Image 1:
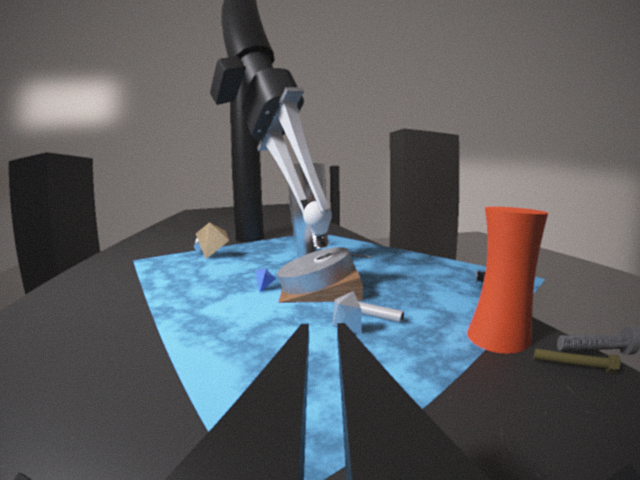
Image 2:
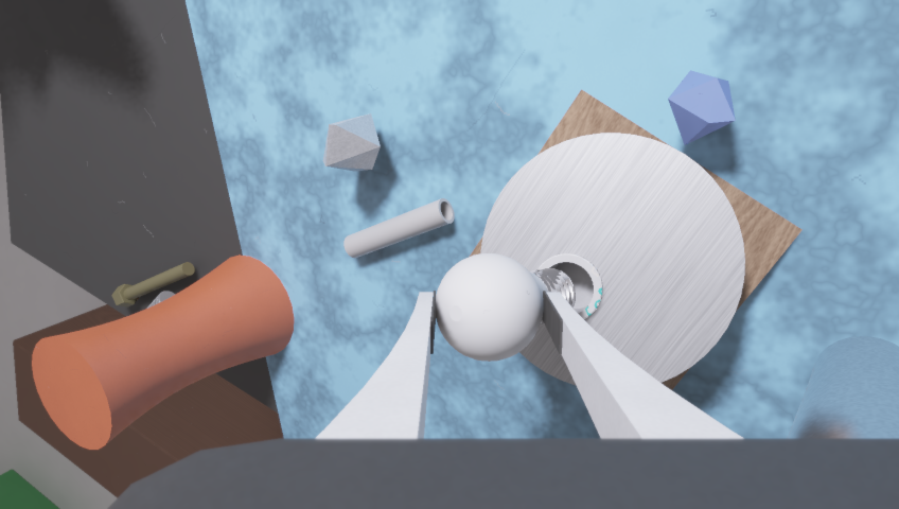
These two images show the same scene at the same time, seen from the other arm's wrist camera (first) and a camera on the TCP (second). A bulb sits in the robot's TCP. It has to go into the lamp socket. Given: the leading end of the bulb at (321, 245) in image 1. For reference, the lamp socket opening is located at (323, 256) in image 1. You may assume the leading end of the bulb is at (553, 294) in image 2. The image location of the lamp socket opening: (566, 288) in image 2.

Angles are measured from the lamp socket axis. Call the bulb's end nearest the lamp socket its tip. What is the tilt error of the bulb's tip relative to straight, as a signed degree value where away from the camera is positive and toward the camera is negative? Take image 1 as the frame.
+16°
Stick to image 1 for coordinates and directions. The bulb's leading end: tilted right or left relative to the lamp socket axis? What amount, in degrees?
Left, 10°
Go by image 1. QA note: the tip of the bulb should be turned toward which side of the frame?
Right
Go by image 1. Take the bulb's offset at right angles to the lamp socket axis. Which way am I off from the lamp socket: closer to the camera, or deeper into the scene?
Closer to the camera.
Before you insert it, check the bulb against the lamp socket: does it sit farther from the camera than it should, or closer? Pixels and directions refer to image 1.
Closer
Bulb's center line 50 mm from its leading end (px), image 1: (315, 202)
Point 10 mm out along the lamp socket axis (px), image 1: (321, 248)
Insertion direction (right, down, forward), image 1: [0.31, 0.93, 0.19]
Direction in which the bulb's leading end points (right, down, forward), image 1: [0.12, 0.89, 0.44]
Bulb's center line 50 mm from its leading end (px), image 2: (456, 313)
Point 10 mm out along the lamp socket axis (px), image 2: (561, 291)
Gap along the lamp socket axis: 13.3 mm
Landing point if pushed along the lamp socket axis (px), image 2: (560, 289)
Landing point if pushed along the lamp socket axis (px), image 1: (325, 256)
